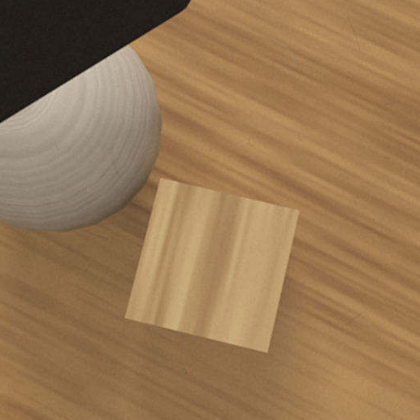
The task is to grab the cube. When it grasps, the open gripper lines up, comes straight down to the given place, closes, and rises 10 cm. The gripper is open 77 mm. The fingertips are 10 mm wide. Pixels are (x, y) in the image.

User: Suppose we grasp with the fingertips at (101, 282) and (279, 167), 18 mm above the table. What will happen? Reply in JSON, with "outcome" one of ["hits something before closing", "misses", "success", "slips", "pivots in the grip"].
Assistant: {"outcome": "slips"}
